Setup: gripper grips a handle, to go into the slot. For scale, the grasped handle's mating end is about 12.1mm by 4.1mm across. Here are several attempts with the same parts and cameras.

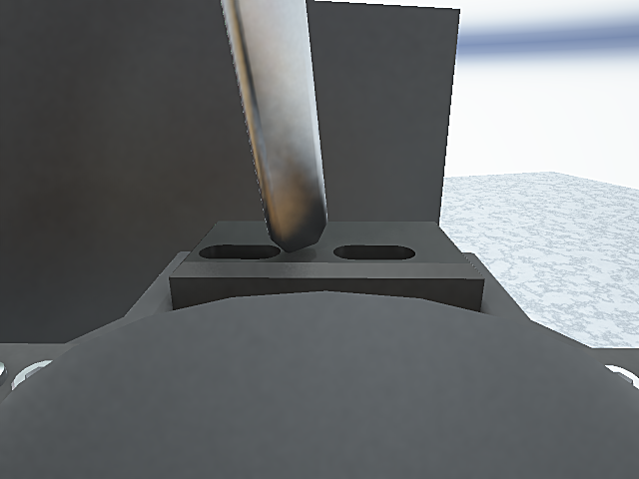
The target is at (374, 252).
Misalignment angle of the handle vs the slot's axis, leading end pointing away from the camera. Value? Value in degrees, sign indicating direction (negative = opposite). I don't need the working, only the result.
16
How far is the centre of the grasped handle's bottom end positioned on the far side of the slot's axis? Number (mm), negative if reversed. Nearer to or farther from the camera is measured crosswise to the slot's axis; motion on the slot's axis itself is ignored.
0.8
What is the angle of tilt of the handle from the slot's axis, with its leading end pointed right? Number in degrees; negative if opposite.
5
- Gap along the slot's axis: 1.0 mm

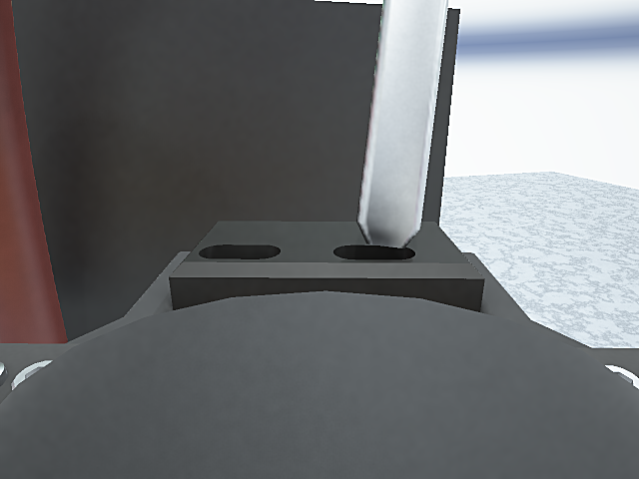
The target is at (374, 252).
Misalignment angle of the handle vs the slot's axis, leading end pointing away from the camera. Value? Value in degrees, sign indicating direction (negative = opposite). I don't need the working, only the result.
-18
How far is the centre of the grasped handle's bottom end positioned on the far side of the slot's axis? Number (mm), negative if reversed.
-0.9
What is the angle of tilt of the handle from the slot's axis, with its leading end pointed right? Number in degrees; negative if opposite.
-4
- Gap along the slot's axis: 1.7 mm

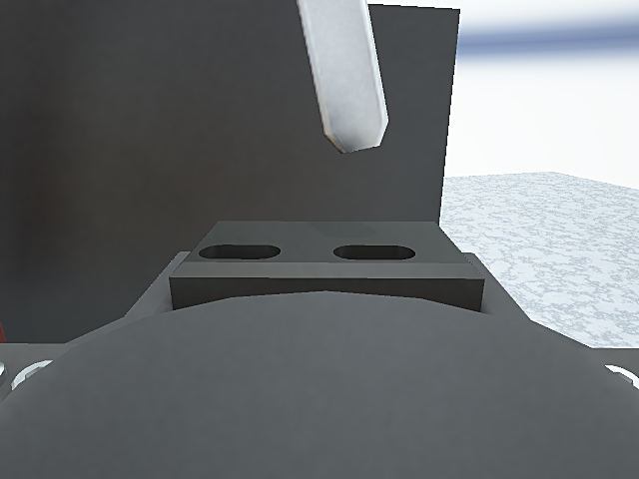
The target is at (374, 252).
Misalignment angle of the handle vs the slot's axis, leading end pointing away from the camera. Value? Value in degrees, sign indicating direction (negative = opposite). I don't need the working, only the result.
-8
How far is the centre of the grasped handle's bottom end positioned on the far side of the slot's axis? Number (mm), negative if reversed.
2.6
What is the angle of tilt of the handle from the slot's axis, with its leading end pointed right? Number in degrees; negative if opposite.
13
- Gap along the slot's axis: 19.2 mm

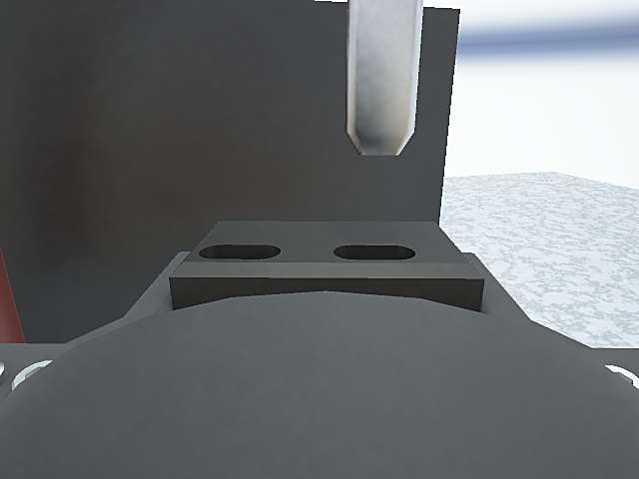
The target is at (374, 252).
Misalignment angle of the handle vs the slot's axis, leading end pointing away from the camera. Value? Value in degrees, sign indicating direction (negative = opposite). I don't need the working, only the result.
0
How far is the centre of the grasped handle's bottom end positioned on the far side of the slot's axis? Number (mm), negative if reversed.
0.0
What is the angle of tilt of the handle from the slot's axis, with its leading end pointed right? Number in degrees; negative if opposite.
0
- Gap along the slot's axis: 18.8 mm

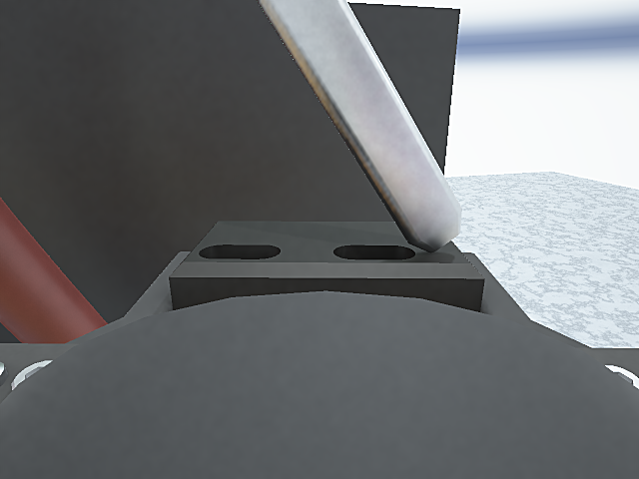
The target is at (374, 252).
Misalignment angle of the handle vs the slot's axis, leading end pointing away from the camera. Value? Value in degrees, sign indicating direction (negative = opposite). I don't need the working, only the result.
10
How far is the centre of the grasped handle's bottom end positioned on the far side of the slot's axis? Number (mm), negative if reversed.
3.2
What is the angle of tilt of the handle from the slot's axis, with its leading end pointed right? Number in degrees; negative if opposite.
32
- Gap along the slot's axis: 2.1 mm

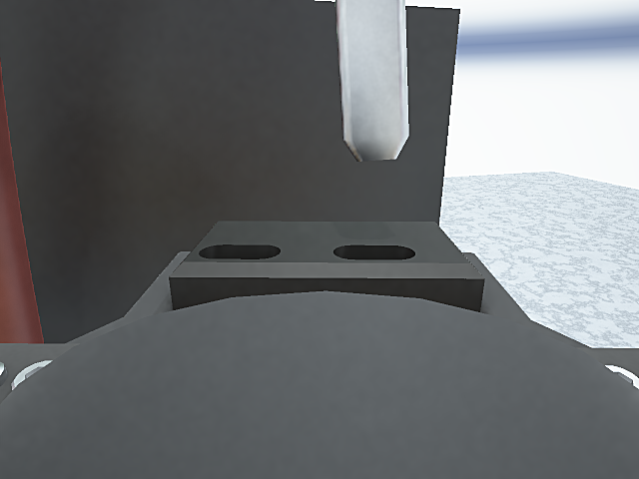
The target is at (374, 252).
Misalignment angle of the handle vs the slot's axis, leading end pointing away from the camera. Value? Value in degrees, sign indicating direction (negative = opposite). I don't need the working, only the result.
-7
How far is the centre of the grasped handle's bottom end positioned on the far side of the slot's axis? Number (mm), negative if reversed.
2.6
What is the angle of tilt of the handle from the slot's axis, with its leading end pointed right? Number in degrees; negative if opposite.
5
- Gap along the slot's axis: 17.3 mm

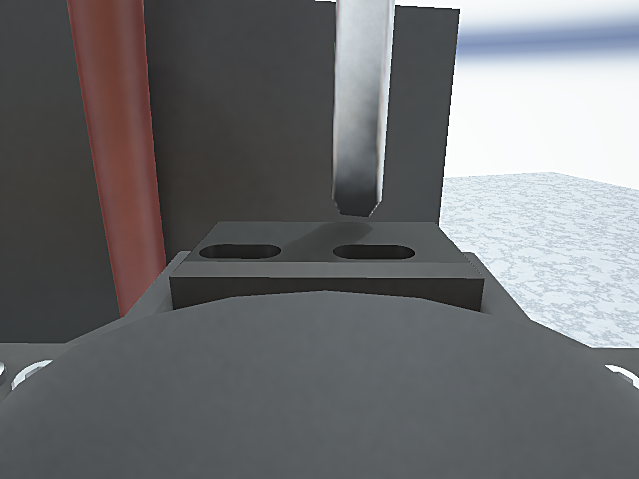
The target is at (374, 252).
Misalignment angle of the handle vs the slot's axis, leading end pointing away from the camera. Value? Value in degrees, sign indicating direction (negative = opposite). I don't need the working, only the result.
1
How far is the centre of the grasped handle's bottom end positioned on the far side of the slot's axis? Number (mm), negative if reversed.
20.4
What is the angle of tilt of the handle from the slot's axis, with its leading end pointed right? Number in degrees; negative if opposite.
-1
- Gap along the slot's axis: 1.9 mm

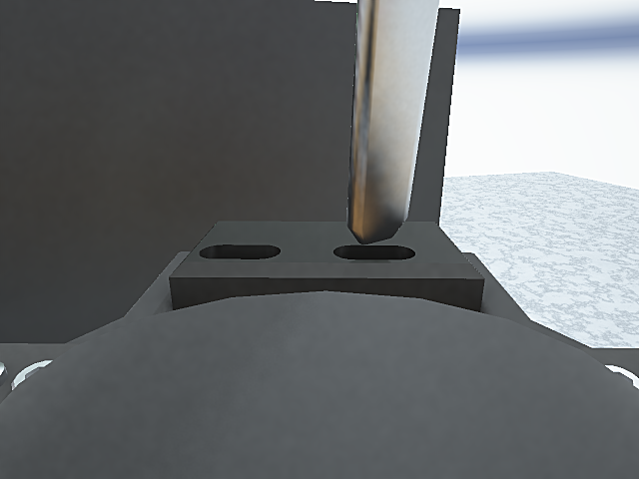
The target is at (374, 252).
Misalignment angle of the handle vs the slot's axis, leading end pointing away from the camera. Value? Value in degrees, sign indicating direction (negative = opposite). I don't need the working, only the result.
16
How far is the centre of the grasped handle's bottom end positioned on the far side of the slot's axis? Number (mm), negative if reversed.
-1.8
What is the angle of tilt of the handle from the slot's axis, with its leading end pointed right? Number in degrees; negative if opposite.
-2
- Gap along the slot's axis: 3.5 mm
